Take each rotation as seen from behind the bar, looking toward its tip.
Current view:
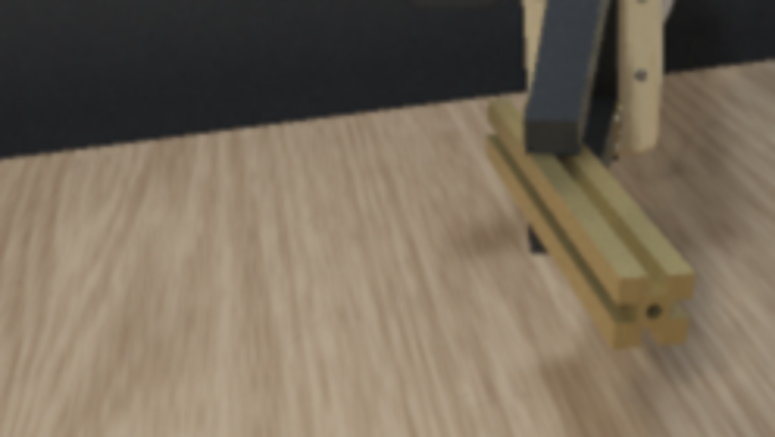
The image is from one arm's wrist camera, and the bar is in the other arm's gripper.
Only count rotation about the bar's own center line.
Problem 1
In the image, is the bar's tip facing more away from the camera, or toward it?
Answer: Toward

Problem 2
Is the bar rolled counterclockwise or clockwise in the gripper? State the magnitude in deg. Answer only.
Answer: 8 degrees counterclockwise

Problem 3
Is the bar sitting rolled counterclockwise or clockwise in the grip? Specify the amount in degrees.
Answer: 8 degrees counterclockwise
